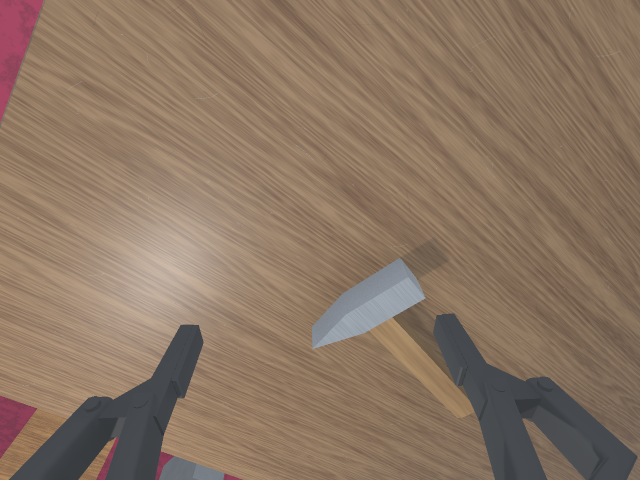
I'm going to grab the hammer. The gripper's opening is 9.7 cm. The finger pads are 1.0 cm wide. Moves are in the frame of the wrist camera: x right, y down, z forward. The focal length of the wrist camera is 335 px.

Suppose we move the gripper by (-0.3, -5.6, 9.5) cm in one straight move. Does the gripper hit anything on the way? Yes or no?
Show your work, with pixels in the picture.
Path of the gripper's tip: (318, 328) to (314, 212)
Height above the table: 13.7 cm to 2.7 cm
Nothing is in the way.
Answer: No
